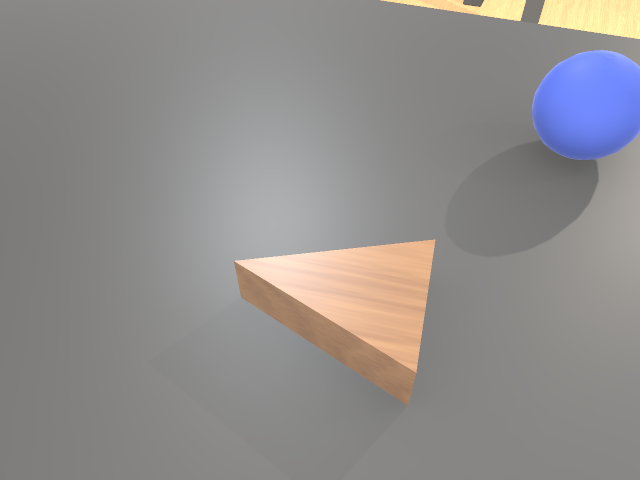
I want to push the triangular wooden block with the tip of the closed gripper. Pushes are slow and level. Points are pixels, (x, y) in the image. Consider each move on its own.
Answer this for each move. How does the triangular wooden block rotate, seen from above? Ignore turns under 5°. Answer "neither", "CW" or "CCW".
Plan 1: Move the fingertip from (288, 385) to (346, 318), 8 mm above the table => neither
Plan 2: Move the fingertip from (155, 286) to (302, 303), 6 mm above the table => CW
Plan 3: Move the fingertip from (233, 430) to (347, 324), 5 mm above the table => neither
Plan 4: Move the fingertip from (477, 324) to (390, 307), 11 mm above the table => neither
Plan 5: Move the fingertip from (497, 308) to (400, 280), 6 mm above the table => CCW
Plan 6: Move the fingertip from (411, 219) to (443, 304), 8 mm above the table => CW
